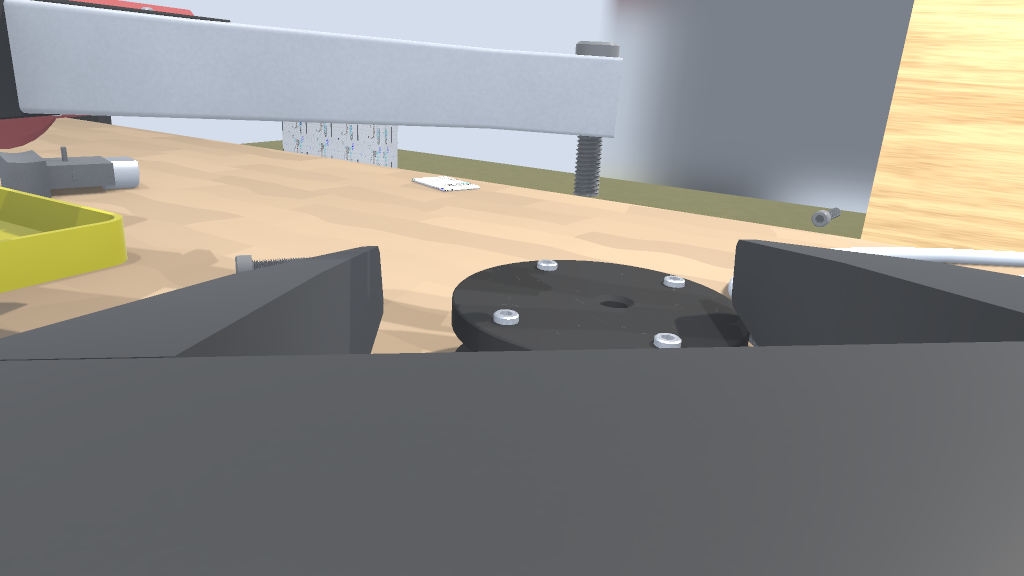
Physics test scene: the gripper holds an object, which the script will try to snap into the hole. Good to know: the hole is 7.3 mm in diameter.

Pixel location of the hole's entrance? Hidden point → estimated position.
(614, 301)
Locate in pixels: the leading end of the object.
(585, 194)
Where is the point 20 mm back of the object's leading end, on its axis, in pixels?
(593, 103)
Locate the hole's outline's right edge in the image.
(629, 302)
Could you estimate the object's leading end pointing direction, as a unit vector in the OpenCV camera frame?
[-0.05, 0.95, 0.31]
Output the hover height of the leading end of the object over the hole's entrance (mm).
27
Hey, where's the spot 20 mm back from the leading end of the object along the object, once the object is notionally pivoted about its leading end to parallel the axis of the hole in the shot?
(594, 103)
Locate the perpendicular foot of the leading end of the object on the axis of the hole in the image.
(626, 192)
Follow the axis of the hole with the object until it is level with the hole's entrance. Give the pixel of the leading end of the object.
(575, 307)
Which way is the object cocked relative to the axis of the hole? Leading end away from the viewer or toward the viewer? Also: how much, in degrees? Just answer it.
0°
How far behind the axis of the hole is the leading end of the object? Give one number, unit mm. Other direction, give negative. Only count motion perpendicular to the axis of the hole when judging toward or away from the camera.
-8
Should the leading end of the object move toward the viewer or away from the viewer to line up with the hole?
Away
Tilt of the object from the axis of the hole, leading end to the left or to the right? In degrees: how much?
1° right
